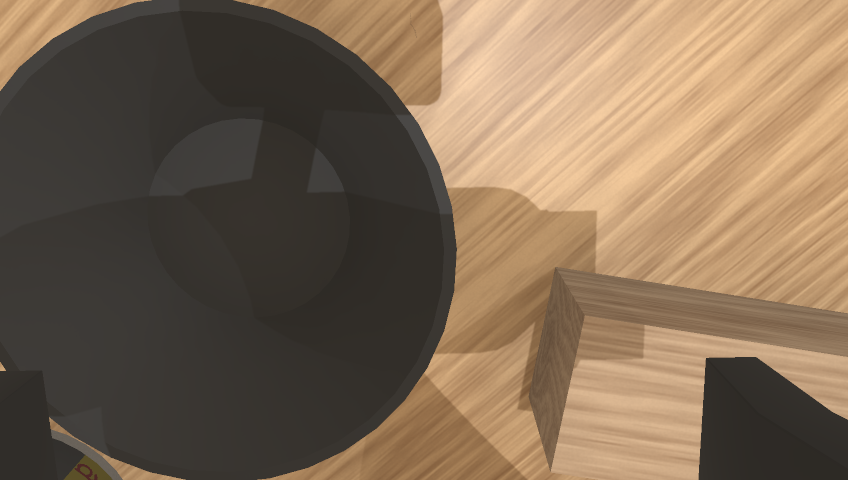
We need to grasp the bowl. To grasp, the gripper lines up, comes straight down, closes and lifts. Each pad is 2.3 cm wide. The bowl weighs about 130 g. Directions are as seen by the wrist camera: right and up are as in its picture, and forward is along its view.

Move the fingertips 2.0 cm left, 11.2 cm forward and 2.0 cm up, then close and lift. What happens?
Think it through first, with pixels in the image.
Open fingertips: (165, 277) and (501, 270)
Their height above the table: 3.4 cm
Way in: clear.
The fingers overlap it by 2.0 cm from their tips.
Width at the pads: 2.0 cm
Once gripped, the pads press on it about 20° from head-on.
Weight: about 130 g
Center of mass: (234, 233), 6.0 cm horizontally from the middle of where it's gripped
That's more twist than the pads can resist.
Answer: It swings in the fingers, since they grip too far from its center of mass.

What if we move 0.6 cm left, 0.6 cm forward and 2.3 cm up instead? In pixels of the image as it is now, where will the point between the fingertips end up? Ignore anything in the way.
(343, 287)

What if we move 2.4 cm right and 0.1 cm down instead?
(530, 440)

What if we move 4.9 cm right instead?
(684, 433)

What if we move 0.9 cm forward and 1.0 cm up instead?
(378, 363)

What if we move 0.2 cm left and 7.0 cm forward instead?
(384, 362)
